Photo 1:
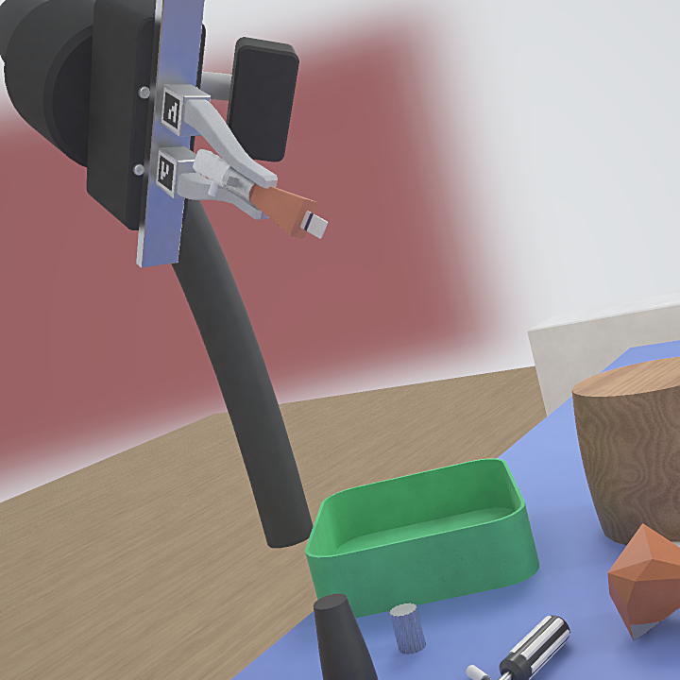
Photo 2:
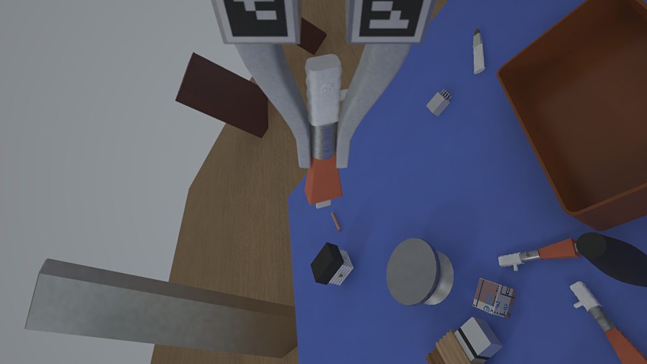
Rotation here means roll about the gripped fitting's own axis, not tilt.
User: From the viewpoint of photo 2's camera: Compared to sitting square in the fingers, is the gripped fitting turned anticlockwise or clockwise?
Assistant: Anticlockwise
